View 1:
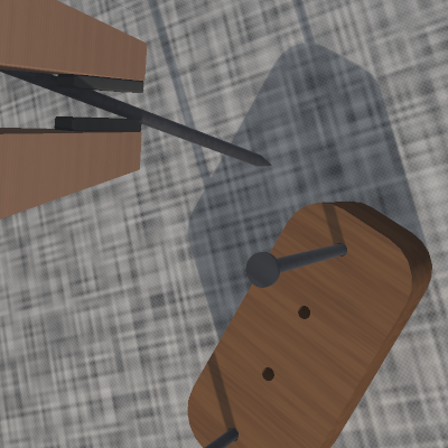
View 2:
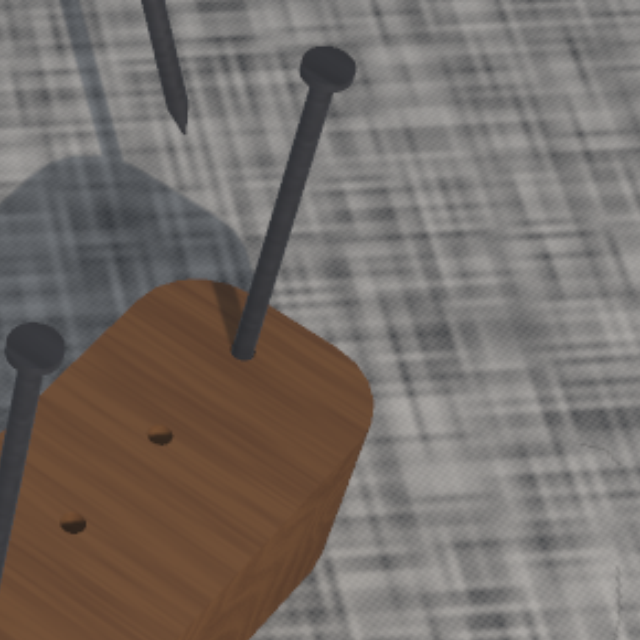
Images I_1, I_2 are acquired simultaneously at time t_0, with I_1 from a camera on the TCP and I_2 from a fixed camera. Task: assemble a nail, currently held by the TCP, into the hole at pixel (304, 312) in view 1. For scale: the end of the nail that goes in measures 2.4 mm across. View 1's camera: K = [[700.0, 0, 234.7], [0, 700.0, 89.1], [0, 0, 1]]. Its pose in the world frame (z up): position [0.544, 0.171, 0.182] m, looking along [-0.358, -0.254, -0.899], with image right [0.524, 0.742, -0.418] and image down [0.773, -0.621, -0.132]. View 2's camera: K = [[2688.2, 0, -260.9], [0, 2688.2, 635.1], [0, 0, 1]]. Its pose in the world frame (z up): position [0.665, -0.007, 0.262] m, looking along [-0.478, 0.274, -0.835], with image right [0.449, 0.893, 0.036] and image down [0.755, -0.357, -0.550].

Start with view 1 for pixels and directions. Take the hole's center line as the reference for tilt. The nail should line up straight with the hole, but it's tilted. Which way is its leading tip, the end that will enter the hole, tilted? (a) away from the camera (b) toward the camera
b

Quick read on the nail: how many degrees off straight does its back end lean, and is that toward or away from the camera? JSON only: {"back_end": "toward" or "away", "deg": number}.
{"back_end": "away", "deg": 19.8}

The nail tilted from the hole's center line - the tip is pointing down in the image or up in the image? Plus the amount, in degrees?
Down, 17.2°

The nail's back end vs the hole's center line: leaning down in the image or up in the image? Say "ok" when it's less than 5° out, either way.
Up
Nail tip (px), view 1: (270, 165)
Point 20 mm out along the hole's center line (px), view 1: (267, 329)
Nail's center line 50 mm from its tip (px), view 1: (44, 79)
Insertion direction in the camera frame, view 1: [0.42, 0.13, 0.90]
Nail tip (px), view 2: (184, 133)
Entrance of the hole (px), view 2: (159, 434)
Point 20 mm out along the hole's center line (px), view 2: (193, 310)
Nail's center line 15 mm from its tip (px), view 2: (155, 9)
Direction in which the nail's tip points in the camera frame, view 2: [0.30, 0.74, 0.60]
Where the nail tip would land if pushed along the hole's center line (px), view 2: (162, 222)
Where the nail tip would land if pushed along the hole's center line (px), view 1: (295, 167)

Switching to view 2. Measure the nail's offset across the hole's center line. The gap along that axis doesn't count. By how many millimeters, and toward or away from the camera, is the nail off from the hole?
29.3 mm away from the camera.
